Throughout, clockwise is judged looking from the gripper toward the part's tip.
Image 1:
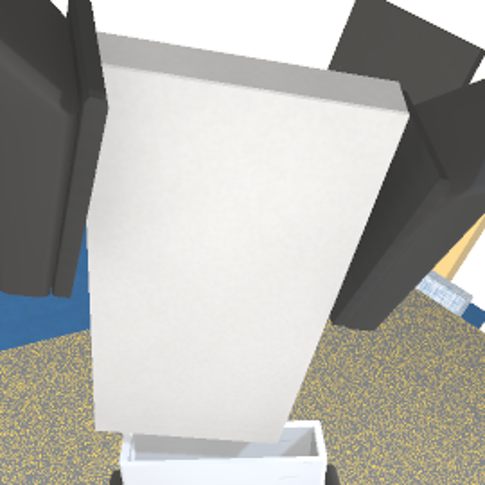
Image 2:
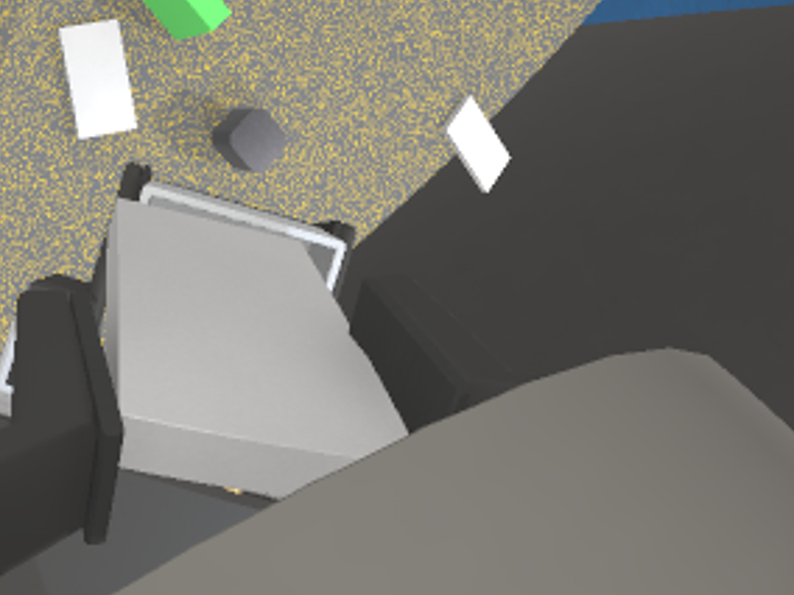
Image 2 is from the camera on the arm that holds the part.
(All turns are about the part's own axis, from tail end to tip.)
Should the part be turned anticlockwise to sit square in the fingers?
Yes

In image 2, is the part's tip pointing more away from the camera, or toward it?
Away

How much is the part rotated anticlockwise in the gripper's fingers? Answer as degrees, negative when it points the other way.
-11.2

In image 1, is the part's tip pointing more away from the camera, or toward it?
Away
